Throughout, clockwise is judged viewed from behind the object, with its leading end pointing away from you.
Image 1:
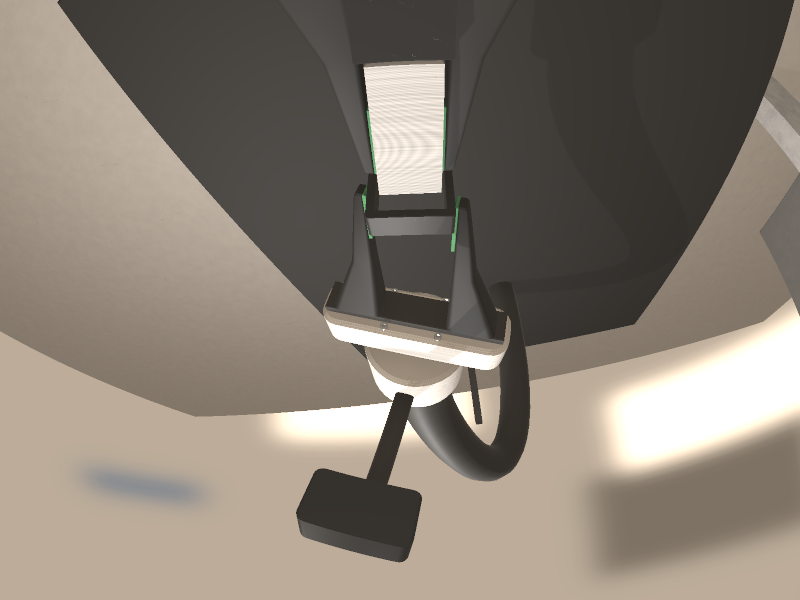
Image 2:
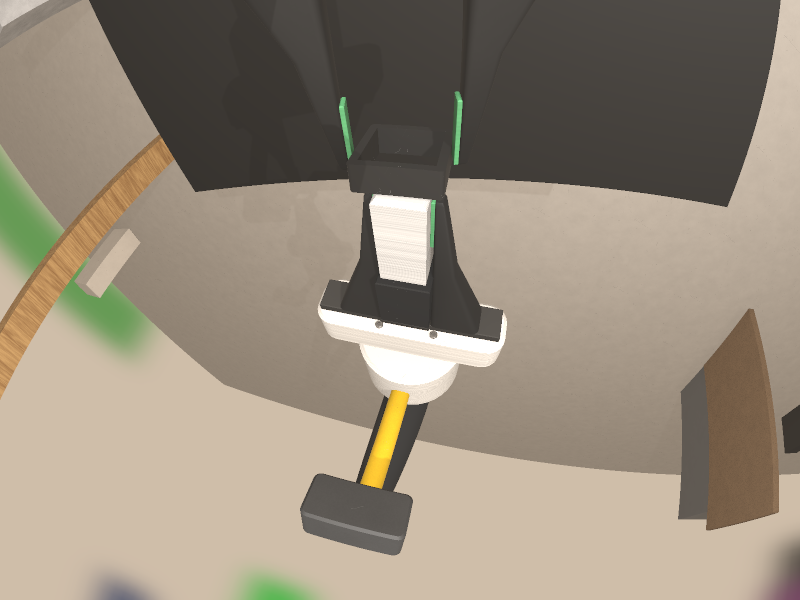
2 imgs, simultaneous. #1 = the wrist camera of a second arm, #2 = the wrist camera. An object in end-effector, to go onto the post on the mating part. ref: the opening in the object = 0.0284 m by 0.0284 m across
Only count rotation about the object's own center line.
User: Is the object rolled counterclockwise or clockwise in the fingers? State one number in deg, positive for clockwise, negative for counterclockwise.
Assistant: 13

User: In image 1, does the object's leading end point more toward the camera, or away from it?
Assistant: toward

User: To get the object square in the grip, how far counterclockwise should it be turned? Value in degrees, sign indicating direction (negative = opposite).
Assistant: 13
